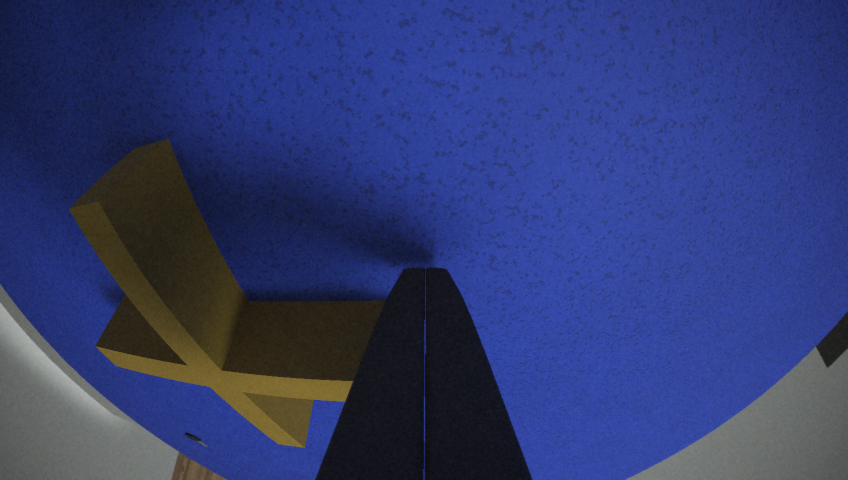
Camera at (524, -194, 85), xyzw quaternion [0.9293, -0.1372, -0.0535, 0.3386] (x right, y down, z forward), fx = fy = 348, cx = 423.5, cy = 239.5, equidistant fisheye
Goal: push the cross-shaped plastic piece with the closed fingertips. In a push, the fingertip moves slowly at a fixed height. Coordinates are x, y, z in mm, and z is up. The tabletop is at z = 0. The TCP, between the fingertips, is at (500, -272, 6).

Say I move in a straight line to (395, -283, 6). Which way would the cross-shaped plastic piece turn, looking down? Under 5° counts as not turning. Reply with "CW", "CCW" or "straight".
straight

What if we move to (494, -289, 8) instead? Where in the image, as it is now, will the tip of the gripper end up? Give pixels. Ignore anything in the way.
(422, 314)

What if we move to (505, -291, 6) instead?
(453, 307)

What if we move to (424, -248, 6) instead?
(211, 269)

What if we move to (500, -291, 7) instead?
(441, 312)

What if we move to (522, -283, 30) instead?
(507, 345)
